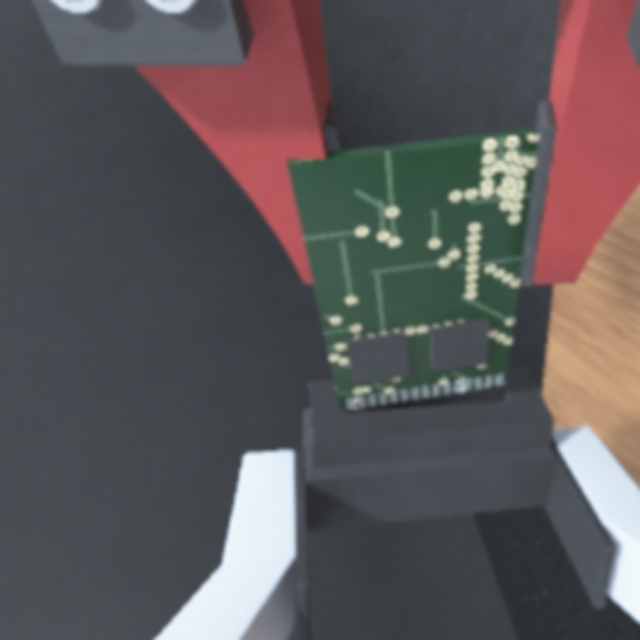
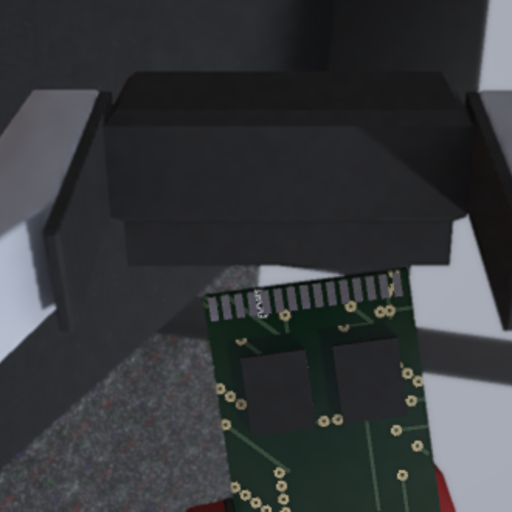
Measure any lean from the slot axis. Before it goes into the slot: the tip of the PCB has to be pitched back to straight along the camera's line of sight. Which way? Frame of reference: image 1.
Toward the lens
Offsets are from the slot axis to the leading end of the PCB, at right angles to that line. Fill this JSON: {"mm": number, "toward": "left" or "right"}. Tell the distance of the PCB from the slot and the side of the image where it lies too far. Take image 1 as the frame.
{"mm": 1.4, "toward": "left"}
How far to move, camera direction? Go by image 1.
4.6 mm away from the camera.
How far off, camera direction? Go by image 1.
4.6 mm too close to the camera.
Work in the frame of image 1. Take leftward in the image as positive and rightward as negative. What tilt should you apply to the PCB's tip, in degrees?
3.6°
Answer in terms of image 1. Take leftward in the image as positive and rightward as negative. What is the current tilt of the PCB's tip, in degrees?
-3.6°
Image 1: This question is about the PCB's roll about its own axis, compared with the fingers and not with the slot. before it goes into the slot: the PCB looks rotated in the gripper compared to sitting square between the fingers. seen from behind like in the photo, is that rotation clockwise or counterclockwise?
counterclockwise
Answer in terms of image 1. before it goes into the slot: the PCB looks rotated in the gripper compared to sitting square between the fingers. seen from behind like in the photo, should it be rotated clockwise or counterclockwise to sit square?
clockwise
